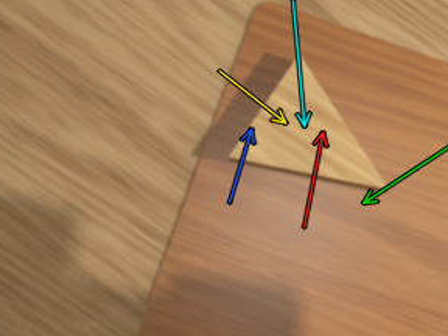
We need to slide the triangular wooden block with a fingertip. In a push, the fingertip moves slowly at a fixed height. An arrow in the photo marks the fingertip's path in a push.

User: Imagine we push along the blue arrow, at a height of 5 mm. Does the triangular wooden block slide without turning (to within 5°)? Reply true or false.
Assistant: false
